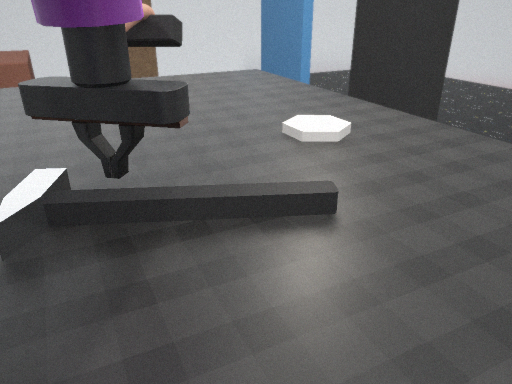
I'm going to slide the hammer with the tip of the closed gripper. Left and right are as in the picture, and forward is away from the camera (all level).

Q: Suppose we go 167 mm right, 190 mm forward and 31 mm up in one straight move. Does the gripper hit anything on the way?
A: No
